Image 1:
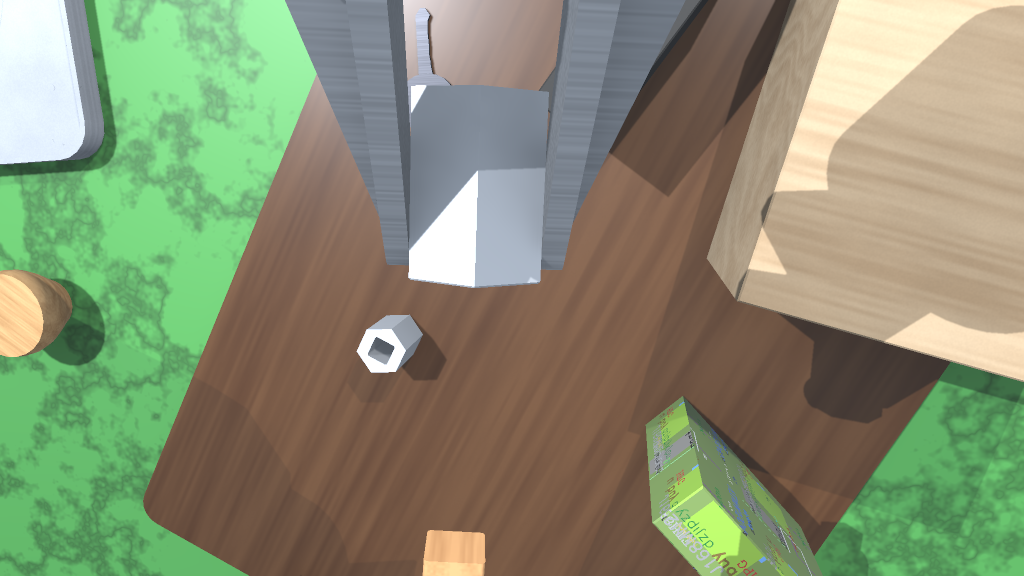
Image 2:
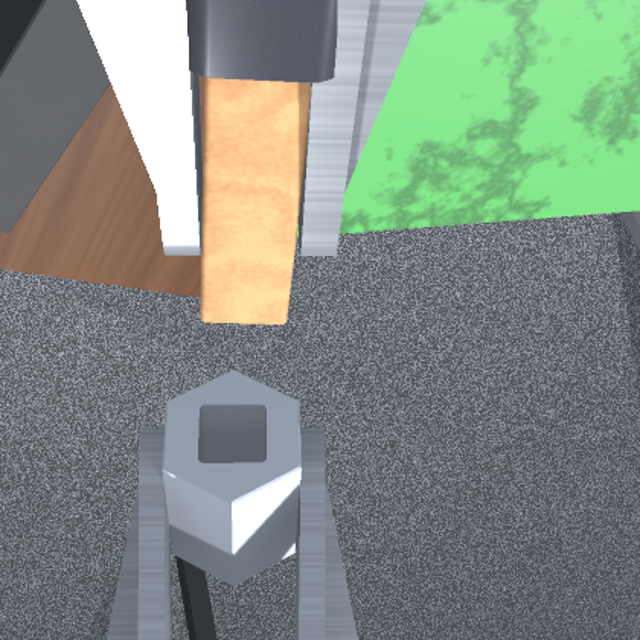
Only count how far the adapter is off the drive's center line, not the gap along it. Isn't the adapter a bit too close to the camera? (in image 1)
No
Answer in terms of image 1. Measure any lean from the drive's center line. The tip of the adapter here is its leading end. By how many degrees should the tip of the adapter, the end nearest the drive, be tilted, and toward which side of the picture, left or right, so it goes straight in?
2° to the left
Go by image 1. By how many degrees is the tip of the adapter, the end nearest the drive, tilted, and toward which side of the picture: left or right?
2° to the right
